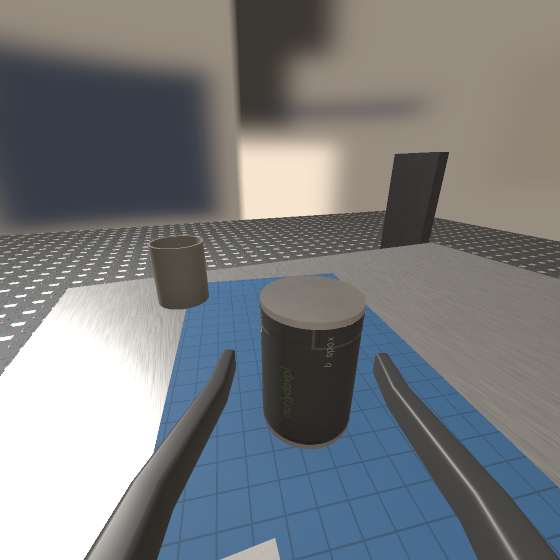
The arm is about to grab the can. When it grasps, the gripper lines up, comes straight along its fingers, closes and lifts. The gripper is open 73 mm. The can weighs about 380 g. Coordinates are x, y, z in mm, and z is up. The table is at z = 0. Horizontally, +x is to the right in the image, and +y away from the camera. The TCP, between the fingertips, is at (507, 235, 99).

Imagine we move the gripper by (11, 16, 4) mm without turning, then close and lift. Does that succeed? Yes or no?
No

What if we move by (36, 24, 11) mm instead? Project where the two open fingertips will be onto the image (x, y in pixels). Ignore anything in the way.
(301, 318) and (425, 321)

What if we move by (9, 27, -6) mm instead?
(257, 339) and (373, 341)

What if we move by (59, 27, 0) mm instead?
(337, 332) and (456, 334)

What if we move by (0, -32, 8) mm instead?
(222, 396) and (402, 401)
